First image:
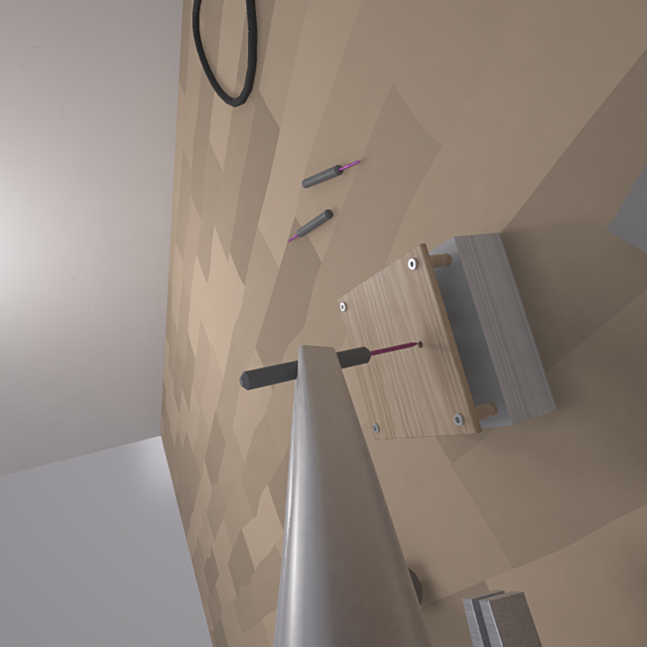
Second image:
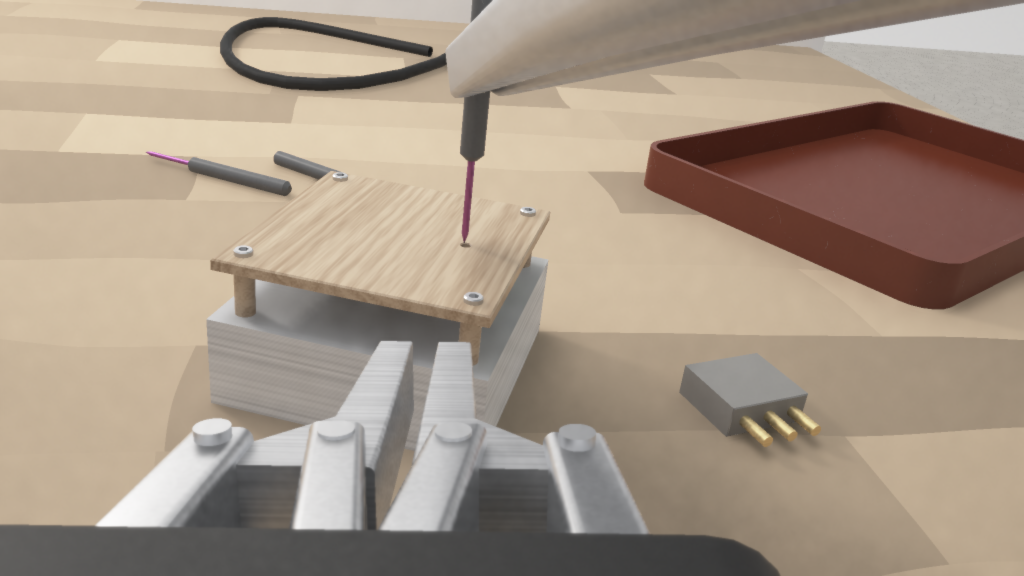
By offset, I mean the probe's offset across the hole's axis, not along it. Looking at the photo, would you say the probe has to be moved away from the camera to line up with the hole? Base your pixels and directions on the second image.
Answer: No
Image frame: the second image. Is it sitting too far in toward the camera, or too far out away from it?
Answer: Too far out away from it
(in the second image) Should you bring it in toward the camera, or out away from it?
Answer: In toward the camera
